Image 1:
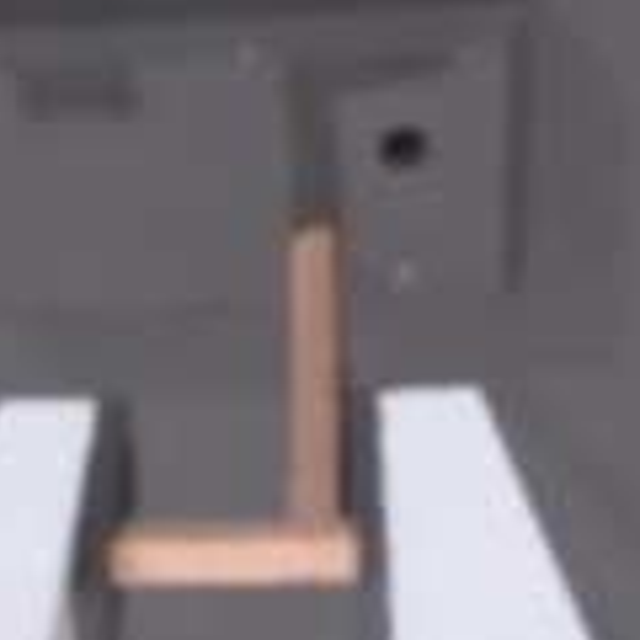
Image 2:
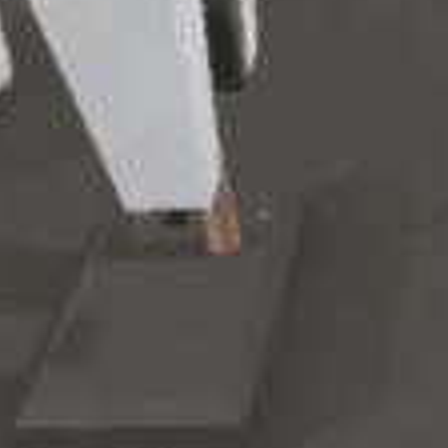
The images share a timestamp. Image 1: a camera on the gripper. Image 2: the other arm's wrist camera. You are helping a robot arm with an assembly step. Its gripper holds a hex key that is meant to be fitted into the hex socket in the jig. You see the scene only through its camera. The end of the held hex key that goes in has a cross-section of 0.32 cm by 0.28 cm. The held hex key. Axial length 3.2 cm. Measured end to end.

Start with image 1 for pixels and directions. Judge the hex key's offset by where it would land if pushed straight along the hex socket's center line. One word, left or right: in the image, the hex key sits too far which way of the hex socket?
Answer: left
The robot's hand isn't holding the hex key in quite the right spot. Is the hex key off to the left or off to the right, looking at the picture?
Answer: It's off to the left.
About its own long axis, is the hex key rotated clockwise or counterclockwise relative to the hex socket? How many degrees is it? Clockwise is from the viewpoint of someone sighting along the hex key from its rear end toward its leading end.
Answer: Hard to tell from this view: somewhere between 21 degrees clockwise and 9 degrees counterclockwise. A closer look or another angle would help.
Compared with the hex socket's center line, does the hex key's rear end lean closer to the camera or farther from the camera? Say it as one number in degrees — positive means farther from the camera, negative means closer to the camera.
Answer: -1
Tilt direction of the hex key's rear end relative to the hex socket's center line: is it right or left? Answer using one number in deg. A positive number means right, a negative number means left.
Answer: -3
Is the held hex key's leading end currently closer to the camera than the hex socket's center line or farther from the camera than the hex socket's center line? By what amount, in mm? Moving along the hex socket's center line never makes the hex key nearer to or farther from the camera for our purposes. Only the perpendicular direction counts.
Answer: Farther, 6.1 mm
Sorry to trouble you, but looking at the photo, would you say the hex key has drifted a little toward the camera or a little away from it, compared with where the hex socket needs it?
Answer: away
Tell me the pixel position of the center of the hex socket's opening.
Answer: (404, 149)
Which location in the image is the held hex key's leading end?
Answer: (319, 244)
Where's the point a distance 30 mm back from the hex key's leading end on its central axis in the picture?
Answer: (322, 541)
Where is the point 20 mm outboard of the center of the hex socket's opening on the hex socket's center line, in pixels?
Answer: (443, 324)
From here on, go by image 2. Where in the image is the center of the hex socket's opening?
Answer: (176, 216)
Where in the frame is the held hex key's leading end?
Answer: (226, 246)
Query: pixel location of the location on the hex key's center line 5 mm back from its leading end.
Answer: (218, 211)
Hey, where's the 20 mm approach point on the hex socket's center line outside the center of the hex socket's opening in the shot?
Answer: (145, 66)
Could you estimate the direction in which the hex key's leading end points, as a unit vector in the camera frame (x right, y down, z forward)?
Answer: [0.04, 0.82, 0.58]
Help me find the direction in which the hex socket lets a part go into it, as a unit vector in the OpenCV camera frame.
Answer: [0.04, 0.85, 0.53]
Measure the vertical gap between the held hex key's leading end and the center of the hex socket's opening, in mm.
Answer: 0.2 mm
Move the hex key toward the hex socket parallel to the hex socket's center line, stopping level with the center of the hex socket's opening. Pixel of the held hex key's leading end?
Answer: (226, 247)
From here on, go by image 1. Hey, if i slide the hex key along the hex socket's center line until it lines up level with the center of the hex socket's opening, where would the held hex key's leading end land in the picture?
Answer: (318, 242)
